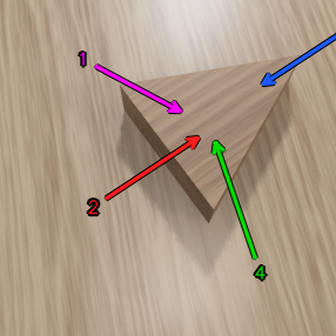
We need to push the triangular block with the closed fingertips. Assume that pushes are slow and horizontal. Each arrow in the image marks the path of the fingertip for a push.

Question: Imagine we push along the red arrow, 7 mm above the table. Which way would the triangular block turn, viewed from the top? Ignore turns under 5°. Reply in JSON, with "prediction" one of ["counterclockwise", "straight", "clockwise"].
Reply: {"prediction": "straight"}
